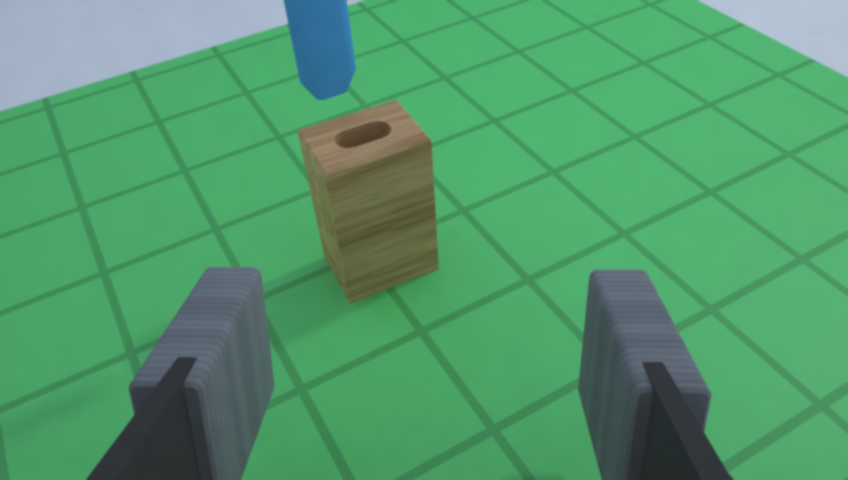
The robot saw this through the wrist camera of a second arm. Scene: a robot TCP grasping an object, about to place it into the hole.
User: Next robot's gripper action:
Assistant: Turn the object 3° clockwise, as seen from its tail end. Move the object 4.9 mm to the right and 1.5 mm away from the viewer. Then slide it straight in.
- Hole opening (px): (363, 134)
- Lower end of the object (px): (331, 92)
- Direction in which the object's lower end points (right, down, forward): [0.05, 0.71, 0.70]
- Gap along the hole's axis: 11.5 mm
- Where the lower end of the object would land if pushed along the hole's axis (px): (339, 142)
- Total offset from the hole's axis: 5.2 mm
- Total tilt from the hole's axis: 0°
